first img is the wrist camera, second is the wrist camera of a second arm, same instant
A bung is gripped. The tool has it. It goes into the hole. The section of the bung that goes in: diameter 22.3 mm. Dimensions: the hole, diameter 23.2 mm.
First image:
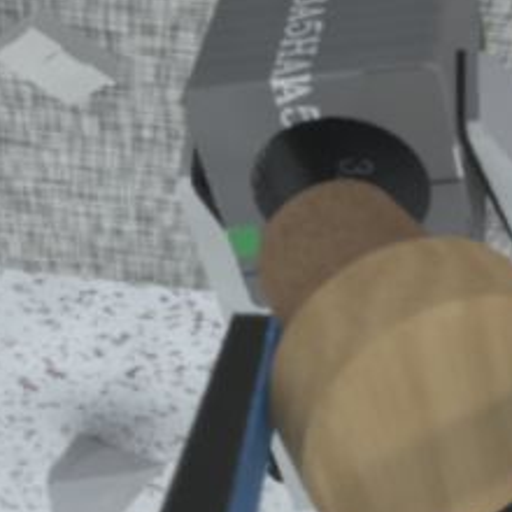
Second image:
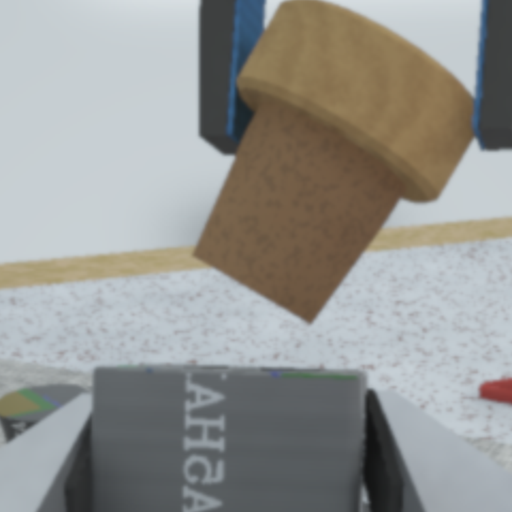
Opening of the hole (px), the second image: (250, 368)
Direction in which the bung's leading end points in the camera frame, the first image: [-0.39, -0.47, 0.79]
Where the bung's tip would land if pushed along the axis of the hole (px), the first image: (340, 192)
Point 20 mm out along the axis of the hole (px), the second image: (255, 221)
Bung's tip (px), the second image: (251, 290)
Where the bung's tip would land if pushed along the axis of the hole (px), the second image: (249, 368)
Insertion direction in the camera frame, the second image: [-0.03, 1.00, 0.07]
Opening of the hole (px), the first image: (340, 190)
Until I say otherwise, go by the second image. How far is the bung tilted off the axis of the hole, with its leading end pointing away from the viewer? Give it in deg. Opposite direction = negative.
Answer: 3.3
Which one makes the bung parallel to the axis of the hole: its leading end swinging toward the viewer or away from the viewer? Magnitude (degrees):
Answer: Toward, 3.3°
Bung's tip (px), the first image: (330, 247)
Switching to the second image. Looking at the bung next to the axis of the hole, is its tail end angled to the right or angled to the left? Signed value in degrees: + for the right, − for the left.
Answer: 28.3
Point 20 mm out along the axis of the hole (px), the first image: (320, 298)
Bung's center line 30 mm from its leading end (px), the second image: (364, 94)
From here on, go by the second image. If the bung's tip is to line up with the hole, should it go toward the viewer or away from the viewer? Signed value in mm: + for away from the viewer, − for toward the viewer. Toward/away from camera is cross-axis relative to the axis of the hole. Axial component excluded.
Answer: 0.4
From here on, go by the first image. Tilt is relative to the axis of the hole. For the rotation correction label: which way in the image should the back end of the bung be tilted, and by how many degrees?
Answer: Left, 26.2°
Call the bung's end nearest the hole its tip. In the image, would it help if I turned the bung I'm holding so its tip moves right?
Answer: Yes
